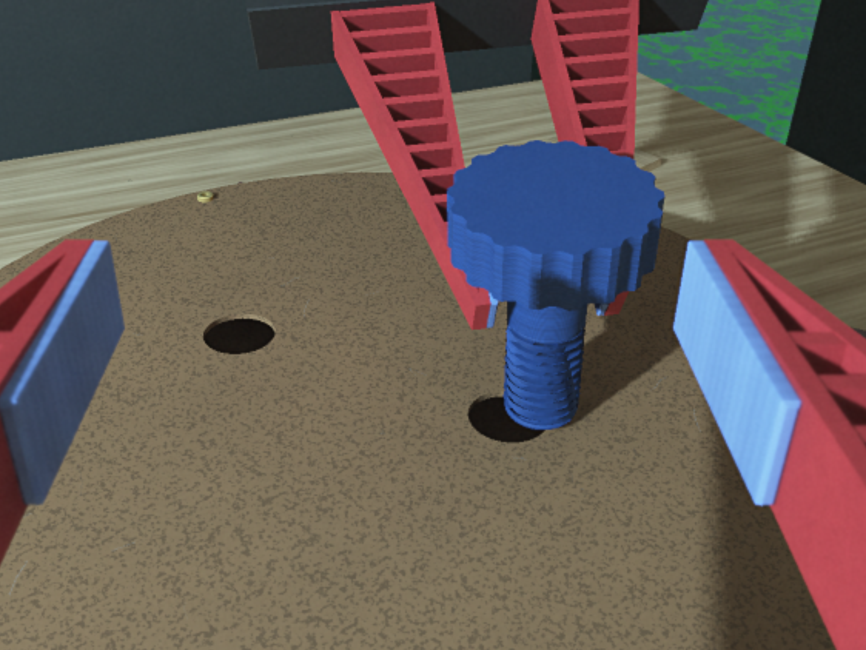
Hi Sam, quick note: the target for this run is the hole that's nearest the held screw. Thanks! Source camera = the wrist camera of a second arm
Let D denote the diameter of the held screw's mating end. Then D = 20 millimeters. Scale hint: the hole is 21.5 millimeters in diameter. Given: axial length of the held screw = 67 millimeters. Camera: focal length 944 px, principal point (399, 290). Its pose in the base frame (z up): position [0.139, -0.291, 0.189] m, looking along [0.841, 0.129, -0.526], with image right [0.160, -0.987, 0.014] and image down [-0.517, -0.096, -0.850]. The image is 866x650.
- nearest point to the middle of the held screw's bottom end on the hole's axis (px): (508, 408)
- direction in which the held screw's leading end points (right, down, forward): [0.05, 0.79, 0.61]
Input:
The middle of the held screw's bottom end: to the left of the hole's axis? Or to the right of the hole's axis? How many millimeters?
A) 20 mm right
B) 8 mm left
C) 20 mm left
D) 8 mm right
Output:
D
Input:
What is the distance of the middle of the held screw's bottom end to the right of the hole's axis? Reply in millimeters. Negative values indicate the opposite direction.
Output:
8
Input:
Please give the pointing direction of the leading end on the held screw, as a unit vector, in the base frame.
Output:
[0.12, -0.04, -0.99]
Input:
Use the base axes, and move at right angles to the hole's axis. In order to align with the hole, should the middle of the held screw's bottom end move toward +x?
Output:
no
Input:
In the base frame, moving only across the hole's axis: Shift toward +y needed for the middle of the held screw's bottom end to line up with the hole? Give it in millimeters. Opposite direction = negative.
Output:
8
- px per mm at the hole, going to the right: 3.8
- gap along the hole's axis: 2 mm
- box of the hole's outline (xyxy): [467, 391, 548, 442]
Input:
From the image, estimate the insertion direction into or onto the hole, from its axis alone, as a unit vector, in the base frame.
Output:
[0.00, 0.00, -1.00]
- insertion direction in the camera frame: [-0.01, 0.85, 0.53]
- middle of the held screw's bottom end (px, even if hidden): (540, 405)
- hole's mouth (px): (508, 416)
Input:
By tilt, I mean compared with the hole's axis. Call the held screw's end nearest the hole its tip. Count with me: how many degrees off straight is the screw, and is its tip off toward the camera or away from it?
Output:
7 degrees, away from the camera.
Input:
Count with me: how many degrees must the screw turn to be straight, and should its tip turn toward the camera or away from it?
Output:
7 degrees, toward the camera.
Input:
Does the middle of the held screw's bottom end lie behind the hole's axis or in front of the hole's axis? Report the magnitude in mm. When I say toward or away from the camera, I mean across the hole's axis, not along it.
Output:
3 mm behind
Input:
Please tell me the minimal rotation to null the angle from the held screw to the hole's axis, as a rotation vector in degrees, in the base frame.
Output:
[2, 7, 0]
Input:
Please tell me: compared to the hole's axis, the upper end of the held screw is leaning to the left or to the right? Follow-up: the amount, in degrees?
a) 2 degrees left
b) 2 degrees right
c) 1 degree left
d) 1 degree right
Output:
a
